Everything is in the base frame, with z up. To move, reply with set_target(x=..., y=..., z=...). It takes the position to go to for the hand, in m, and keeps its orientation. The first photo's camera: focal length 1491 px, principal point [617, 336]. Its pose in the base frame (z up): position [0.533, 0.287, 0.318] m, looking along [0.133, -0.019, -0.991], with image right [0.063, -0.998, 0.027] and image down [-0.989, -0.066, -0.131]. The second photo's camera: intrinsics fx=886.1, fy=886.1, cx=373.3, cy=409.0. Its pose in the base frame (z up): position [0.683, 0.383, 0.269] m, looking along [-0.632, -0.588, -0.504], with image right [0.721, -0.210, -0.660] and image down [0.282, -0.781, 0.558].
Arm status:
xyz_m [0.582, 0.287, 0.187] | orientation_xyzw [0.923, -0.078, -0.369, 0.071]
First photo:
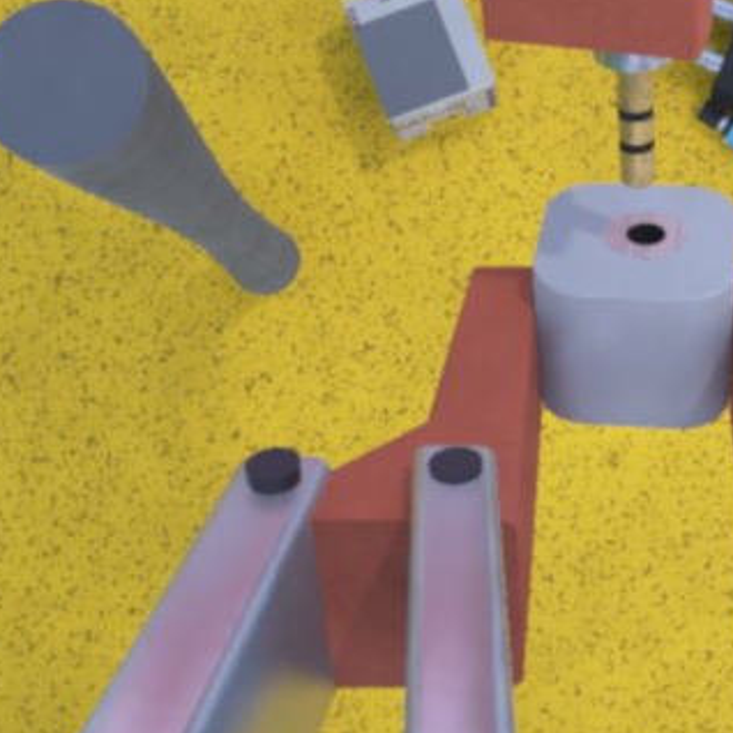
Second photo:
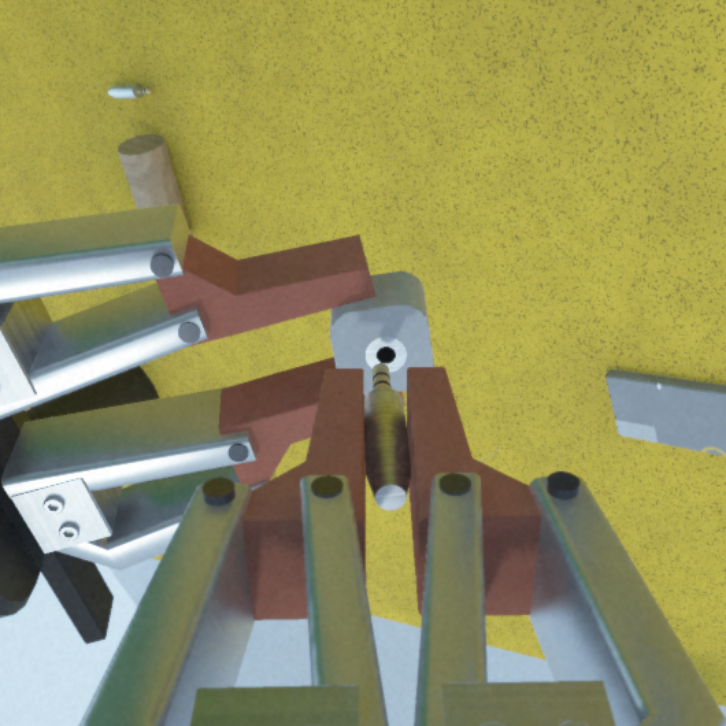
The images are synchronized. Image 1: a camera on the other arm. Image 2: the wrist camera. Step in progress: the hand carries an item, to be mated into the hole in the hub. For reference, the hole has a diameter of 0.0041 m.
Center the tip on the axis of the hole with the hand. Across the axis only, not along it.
set_target(x=0.583, y=0.286, z=0.186)
